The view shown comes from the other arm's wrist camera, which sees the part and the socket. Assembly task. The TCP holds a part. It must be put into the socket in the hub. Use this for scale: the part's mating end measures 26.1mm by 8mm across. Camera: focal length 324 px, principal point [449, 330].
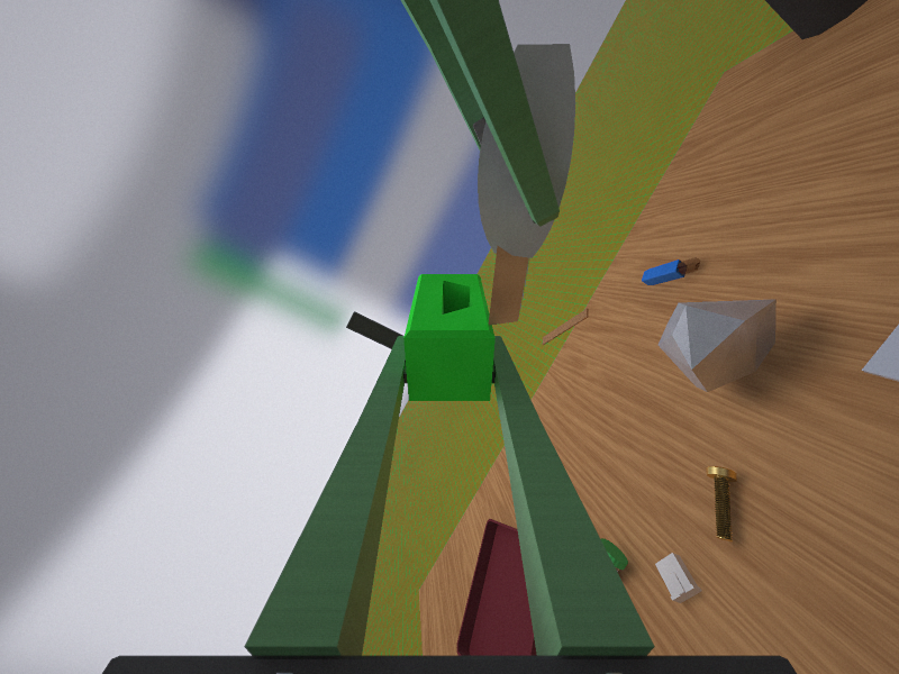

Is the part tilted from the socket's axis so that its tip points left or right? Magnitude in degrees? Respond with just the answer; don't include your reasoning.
left, 2°
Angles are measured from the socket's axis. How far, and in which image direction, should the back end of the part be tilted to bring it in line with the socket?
2° to the left
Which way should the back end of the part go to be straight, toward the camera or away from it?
Away from the camera, by 3°.
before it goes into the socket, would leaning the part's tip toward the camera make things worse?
no
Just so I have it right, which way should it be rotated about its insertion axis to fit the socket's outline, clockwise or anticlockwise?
Anticlockwise
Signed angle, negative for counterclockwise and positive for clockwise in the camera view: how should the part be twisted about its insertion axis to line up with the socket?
-16°
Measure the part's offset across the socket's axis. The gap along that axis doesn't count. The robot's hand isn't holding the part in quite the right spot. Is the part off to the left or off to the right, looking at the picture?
It's off to the right.
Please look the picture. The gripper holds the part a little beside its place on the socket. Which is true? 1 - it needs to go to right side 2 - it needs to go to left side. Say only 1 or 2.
2
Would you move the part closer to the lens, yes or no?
No
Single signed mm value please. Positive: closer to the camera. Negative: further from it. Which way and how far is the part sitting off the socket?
10
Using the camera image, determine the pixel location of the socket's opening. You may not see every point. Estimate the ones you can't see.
[456, 295]
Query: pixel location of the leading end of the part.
[507, 307]
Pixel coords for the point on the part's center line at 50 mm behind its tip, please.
[535, 122]
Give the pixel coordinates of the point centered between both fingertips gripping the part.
[523, 203]
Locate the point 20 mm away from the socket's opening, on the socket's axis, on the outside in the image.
[457, 238]
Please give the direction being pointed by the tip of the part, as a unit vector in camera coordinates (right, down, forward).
[-0.03, 0.84, 0.55]
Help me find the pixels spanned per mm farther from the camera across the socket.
1.2
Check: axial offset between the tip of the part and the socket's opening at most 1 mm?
yes
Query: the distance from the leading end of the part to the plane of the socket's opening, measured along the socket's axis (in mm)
1 mm
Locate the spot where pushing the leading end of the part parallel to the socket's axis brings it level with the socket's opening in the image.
[507, 309]
